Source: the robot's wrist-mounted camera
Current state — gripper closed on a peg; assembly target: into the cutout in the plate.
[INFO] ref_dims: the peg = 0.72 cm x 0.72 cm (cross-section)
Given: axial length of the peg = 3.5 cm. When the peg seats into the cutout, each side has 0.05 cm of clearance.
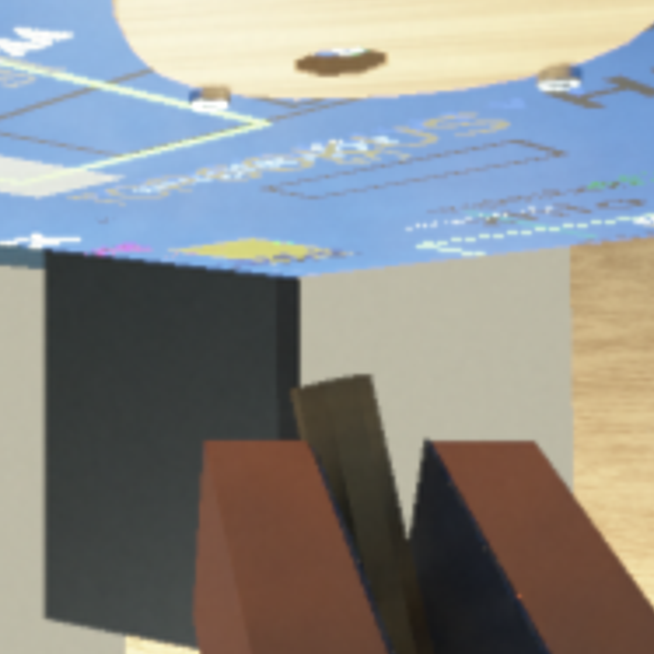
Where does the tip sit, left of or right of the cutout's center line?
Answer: Left

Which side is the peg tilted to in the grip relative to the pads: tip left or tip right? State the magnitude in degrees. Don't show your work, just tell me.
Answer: Left, 11°

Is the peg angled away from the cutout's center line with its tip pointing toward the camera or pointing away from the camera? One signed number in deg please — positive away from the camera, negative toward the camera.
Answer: 3

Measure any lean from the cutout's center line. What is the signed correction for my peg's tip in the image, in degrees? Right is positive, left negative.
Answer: 12°

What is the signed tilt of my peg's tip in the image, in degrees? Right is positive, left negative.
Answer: -12°

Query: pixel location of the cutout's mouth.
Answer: (341, 63)

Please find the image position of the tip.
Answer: (330, 382)

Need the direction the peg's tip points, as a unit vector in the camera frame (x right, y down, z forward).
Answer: [-0.18, -0.97, 0.13]

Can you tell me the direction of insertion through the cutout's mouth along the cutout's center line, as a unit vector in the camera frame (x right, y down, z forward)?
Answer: [0.00, -1.00, 0.04]

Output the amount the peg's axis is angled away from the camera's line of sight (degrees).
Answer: 86°

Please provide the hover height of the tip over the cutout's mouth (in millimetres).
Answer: 30 mm

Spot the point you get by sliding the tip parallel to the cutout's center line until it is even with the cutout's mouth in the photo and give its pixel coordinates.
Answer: (327, 73)
